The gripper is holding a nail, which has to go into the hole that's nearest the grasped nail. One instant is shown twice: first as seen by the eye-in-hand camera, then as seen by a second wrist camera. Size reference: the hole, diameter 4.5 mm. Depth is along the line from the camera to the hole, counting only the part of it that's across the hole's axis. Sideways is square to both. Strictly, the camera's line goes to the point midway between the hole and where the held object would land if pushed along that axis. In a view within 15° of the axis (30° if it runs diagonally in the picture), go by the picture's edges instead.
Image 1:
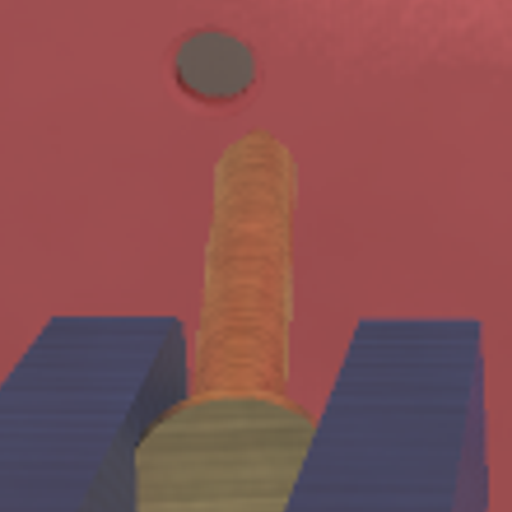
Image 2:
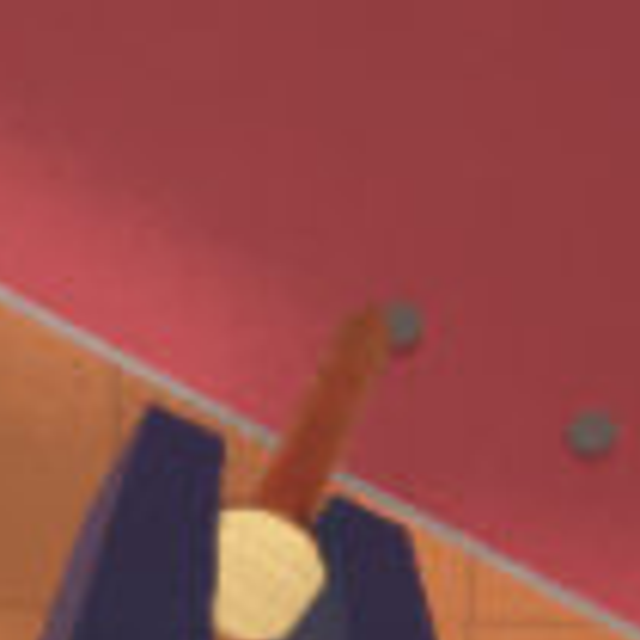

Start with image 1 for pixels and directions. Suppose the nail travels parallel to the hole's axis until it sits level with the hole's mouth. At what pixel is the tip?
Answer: [267, 109]
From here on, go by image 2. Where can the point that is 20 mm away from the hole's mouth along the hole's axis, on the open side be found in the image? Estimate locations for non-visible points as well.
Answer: [389, 437]
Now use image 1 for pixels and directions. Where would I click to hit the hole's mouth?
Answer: [212, 73]
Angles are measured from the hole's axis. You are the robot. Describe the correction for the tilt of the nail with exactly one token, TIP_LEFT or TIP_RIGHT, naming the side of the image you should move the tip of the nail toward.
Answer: TIP_RIGHT
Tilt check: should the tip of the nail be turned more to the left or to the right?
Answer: right
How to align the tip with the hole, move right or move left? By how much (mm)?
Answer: Left, 3.6 mm
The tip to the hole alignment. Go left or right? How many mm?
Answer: Left, 3.6 mm
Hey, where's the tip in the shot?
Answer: [259, 132]
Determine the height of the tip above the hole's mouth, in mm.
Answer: 3.1 mm
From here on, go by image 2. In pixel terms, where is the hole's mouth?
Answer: [397, 329]
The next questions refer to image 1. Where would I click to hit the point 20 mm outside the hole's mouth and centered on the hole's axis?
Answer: [145, 232]
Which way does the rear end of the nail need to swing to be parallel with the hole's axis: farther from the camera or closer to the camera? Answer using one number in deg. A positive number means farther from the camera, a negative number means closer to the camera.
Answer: 6.2
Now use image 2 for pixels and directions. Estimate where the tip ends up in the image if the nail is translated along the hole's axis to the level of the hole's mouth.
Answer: [381, 290]
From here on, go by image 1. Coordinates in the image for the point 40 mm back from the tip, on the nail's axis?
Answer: [234, 455]
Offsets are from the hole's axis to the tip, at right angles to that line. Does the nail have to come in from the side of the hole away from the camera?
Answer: Yes
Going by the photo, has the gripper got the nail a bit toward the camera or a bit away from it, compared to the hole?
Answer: A bit away from the camera, 1.0 mm.
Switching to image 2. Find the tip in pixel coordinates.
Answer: [379, 305]
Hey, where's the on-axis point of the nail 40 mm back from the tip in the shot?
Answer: [265, 545]
